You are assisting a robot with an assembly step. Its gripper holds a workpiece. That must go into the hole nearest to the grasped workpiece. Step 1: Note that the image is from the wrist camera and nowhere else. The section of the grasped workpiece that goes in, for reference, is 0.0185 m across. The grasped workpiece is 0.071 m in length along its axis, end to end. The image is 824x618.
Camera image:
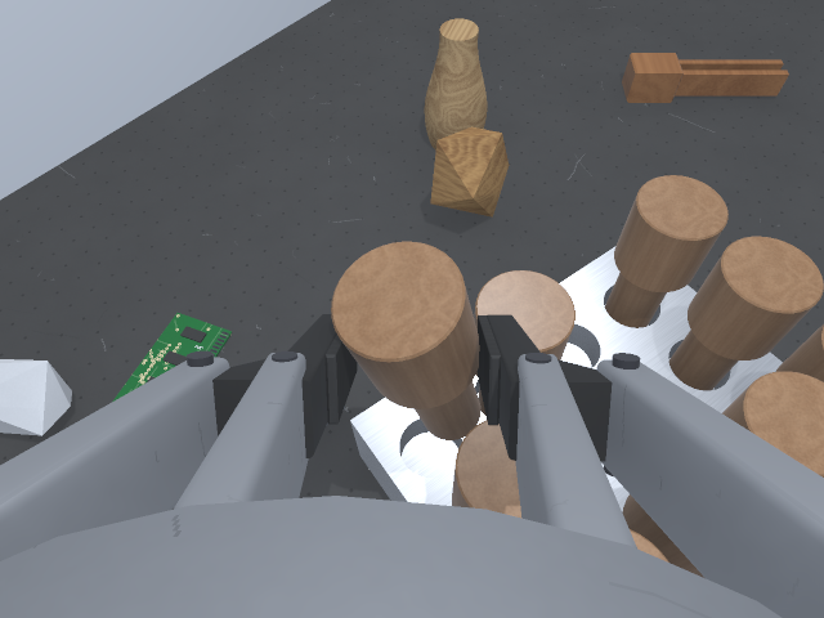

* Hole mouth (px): [431, 446]
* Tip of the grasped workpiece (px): [451, 411]
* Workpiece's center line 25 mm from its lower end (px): [436, 380]
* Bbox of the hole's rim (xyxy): [399, 416, 463, 477]
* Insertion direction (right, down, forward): [0.02, 0.55, 0.83]
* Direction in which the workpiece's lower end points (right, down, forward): [0.21, 0.48, 0.85]
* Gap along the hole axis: 28.7 mm
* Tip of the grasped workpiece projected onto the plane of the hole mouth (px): [448, 444]
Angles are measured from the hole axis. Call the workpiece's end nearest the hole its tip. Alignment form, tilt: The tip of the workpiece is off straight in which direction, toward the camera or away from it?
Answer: The tip is off straight by 5° away from the camera.
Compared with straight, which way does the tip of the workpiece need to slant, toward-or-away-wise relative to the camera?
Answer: Toward the camera
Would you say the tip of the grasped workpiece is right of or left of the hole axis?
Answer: Right
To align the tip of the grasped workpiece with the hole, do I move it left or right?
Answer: Left
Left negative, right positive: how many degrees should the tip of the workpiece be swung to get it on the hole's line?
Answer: -11°
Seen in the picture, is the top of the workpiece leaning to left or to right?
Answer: left
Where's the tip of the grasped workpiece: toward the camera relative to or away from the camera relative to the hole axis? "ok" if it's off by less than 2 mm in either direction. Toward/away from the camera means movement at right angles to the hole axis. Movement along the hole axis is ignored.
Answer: ok
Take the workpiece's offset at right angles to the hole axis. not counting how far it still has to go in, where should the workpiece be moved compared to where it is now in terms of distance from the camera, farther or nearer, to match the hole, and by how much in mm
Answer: nearer, 0.9 mm
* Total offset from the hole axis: 6.1 mm
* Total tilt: 12°
